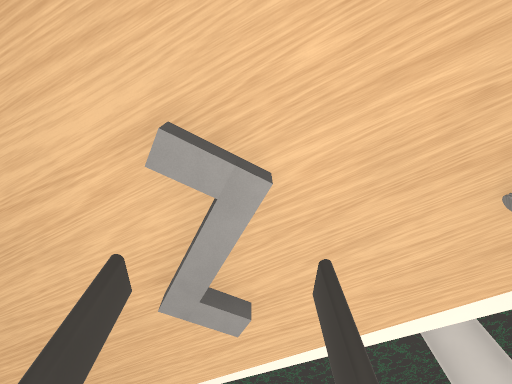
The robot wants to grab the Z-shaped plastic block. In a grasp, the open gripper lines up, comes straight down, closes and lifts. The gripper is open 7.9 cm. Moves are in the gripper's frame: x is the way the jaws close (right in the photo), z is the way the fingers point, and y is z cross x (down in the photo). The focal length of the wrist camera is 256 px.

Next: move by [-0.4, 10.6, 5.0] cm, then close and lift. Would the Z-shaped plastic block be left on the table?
Yes.

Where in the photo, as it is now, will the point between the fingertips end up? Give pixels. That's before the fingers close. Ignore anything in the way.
[227, 327]

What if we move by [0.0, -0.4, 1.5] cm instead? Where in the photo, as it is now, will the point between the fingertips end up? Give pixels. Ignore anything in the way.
[226, 244]

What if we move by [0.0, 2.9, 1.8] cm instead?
[227, 289]

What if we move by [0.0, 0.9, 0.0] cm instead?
[223, 290]
